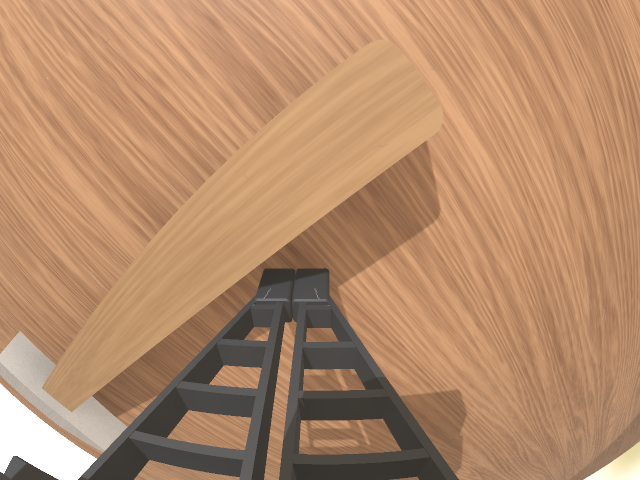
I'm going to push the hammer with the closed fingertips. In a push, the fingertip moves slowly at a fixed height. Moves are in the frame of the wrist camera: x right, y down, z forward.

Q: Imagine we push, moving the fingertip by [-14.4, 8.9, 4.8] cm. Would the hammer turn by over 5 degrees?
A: No.
